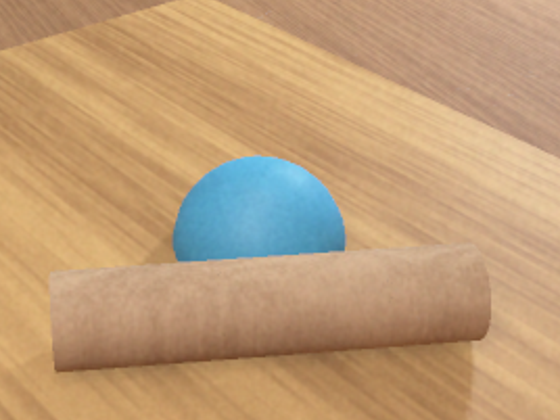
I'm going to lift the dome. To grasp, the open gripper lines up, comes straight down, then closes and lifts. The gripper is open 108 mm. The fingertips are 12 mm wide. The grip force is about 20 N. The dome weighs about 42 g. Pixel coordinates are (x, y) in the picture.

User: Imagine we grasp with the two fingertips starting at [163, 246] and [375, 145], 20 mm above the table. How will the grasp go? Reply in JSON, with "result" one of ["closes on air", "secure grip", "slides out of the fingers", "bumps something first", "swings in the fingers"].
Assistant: {"result": "slides out of the fingers"}
